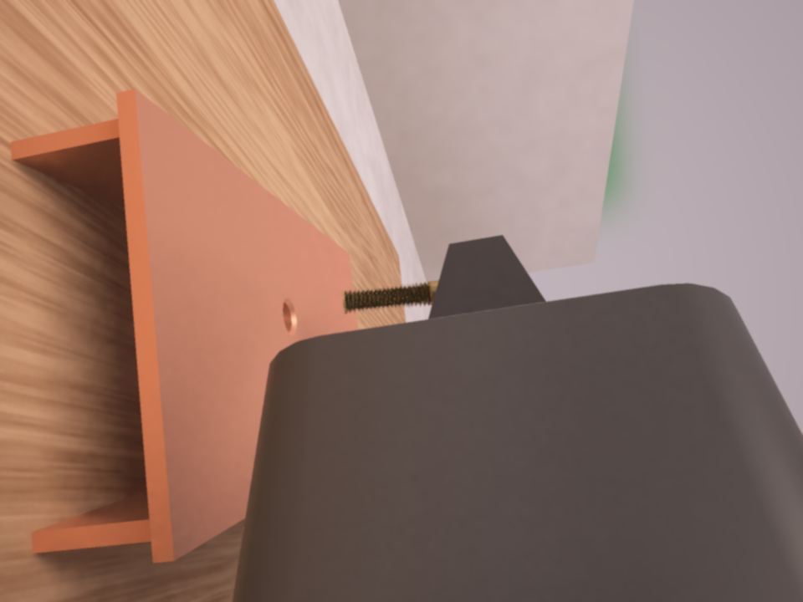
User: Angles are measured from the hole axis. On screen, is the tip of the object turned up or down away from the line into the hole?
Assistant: up
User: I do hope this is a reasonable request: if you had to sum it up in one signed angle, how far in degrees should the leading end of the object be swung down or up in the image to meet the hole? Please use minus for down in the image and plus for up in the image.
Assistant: -3°
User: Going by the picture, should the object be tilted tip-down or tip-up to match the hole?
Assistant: tip-down
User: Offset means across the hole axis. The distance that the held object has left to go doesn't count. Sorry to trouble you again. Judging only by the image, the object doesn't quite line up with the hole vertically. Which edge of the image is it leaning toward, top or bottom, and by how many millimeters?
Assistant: Top, 2 mm
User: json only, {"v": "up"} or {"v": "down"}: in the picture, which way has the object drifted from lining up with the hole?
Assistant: {"v": "up"}
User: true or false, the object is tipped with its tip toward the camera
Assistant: true
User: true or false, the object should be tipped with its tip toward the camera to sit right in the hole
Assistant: false
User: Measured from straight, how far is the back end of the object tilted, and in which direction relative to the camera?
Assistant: 10°, away from the camera
